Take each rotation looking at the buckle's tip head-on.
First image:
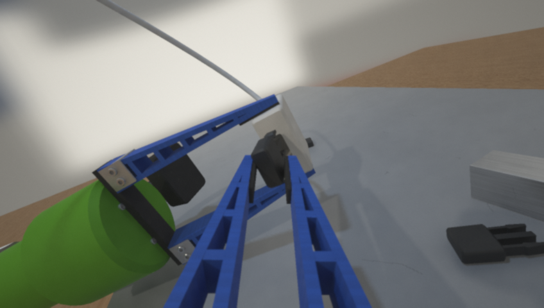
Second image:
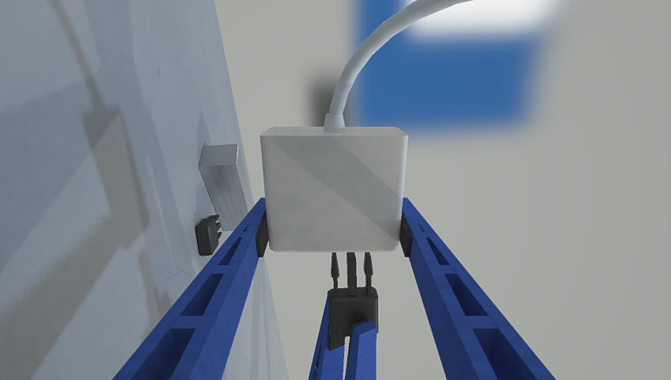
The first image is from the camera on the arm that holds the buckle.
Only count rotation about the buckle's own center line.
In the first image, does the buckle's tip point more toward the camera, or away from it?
away
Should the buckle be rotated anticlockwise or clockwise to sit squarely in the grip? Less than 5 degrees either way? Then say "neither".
anticlockwise
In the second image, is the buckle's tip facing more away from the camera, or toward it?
toward
